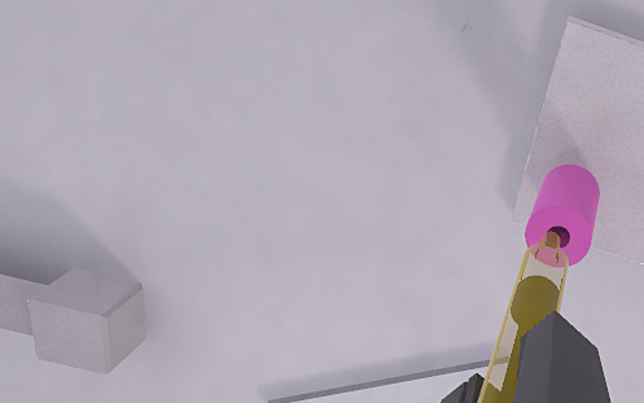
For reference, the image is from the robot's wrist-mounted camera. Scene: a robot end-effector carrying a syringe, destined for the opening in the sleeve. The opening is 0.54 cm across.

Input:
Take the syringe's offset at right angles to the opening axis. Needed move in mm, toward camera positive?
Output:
-0.9 mm
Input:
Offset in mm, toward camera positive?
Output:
0.9 mm
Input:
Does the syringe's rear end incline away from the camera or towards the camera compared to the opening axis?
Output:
Towards
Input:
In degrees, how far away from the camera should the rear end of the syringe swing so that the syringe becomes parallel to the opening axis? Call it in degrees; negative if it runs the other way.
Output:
2
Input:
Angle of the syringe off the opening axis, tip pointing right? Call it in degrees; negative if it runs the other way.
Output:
-1
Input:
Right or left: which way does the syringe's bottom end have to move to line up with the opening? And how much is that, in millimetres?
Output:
Right, 1.3 mm
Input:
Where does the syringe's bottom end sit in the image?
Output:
(551,240)
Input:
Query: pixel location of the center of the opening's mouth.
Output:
(558,237)
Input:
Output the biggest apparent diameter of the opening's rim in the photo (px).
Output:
24 px
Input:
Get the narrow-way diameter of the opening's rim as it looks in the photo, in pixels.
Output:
22 px
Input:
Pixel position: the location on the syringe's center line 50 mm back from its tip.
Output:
(522,357)
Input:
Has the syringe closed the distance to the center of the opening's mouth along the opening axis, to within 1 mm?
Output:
No
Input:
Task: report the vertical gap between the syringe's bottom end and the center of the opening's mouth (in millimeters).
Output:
4.6 mm
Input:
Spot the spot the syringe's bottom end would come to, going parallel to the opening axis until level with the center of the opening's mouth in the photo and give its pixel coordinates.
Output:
(553,231)
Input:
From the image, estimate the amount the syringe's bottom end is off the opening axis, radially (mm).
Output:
1.6 mm
